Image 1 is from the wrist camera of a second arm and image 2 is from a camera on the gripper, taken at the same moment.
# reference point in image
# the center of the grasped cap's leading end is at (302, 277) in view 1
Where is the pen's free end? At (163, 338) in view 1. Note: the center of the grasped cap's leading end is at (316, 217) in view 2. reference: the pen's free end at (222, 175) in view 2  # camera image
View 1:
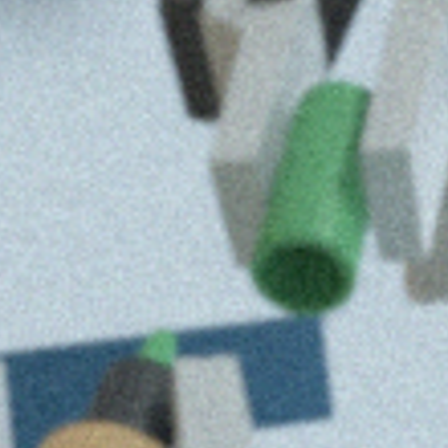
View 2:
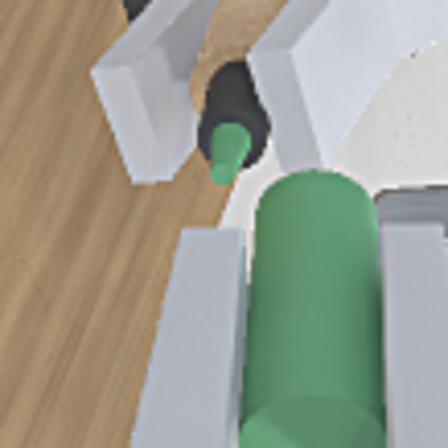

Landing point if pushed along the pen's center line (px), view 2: (325, 143)
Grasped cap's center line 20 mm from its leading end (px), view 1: (325, 183)
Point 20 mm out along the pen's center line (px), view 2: (200, 258)
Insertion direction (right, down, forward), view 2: [0.00, -0.54, 0.84]
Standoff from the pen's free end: 18.3 mm
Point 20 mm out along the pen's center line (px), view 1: (196, 247)
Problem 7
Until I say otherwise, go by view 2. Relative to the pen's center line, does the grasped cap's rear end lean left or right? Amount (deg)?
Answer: 4 degrees right
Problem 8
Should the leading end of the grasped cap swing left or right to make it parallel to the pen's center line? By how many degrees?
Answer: 4 degrees right
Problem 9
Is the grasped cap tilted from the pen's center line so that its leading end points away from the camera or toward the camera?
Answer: Toward
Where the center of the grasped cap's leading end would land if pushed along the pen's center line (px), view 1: (281, 364)
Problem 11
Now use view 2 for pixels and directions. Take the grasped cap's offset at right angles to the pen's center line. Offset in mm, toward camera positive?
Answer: 7.4 mm
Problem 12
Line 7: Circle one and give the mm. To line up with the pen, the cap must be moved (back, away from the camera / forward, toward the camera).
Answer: Back, away from the camera, 7.4 mm
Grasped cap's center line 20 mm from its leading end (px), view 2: (314, 336)
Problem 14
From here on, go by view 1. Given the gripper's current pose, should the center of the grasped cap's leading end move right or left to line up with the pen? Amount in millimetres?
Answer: 14.1 mm left
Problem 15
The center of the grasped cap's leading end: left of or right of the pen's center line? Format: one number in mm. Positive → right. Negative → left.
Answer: 14.1
